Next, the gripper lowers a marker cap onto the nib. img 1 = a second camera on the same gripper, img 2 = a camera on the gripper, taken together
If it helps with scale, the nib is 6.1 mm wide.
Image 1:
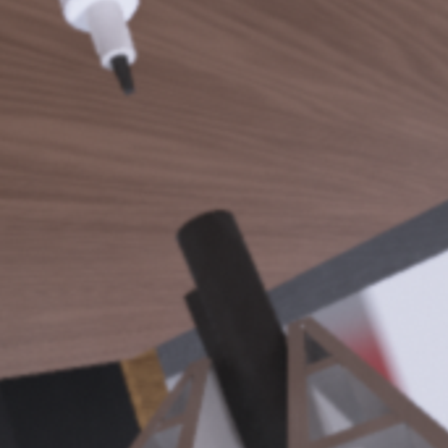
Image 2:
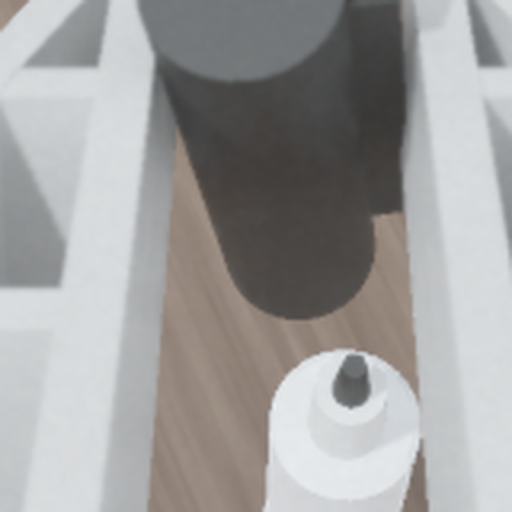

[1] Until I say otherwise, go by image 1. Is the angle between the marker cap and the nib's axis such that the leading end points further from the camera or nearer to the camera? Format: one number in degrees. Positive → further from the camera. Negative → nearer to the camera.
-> 5
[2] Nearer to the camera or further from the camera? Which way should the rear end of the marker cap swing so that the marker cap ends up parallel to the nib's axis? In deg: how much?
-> further, 5 degrees
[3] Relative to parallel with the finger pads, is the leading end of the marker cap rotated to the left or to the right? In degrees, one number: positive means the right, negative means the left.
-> -4
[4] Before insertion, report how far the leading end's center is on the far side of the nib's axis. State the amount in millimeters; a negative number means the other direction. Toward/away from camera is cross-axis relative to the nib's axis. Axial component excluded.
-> -1.4
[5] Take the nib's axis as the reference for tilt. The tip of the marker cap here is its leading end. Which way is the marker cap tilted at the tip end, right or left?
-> Left
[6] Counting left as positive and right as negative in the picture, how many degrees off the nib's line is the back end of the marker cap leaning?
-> -4°
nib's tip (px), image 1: [129, 91]
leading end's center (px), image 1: [204, 225]
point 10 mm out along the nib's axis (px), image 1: [148, 148]
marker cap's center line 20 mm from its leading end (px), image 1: [254, 343]
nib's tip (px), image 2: [354, 365]
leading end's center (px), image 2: [299, 246]
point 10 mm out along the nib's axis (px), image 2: [361, 320]
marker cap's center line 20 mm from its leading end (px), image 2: [276, 143]
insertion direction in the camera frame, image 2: [-0.02, 0.49, 0.87]
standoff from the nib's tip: 25.0 mm
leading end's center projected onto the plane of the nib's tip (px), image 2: [291, 368]
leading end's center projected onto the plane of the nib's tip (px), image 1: [155, 79]
